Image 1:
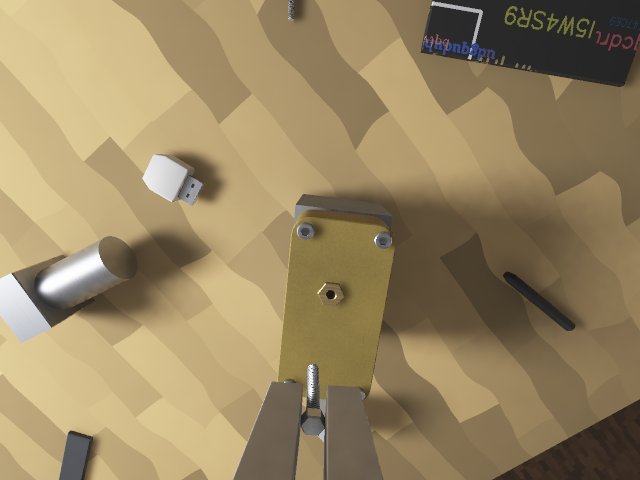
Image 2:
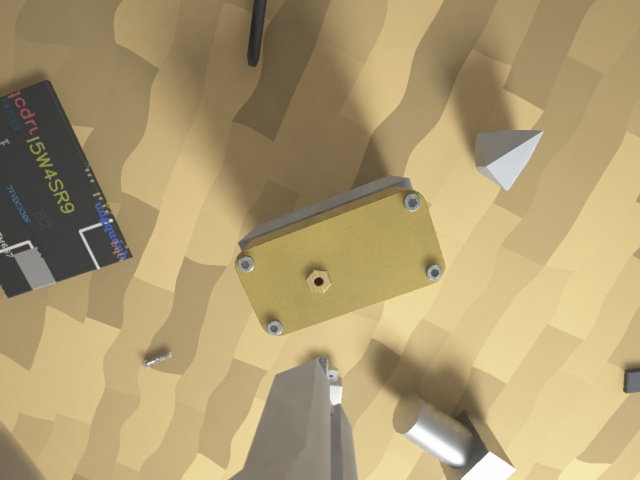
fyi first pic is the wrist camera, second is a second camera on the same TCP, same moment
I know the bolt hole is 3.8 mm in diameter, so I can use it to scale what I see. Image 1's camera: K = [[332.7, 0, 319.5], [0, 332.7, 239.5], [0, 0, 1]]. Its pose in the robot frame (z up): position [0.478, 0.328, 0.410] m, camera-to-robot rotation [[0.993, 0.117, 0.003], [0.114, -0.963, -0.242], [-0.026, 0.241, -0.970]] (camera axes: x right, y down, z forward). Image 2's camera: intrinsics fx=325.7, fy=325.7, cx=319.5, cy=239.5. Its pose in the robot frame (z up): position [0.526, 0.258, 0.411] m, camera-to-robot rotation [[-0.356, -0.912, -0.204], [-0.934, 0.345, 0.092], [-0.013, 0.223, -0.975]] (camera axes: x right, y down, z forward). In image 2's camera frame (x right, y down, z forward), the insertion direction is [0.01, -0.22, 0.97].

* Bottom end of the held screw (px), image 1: (313, 368)
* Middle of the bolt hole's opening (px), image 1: (330, 295)
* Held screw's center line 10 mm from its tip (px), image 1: (313, 395)
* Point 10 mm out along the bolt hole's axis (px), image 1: (330, 306)
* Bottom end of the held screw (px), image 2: (322, 361)
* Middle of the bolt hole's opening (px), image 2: (318, 281)
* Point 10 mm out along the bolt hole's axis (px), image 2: (317, 291)
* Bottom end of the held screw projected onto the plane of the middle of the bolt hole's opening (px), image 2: (323, 292)
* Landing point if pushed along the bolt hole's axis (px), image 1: (318, 294)
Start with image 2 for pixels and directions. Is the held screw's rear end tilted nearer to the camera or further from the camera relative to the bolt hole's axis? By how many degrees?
Can't tell exactly from this view: somewhere between 10° nearer and 30° further. I'd look again from closer, or from another side.
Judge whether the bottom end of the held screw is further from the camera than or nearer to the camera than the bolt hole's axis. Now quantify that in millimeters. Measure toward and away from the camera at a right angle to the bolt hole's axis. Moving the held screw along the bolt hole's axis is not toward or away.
4.4 mm further
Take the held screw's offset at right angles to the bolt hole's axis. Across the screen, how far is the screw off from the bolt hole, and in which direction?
2.1 mm to the right
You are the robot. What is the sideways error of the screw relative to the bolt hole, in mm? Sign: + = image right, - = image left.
+2.1 mm
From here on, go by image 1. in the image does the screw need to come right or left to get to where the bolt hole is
right
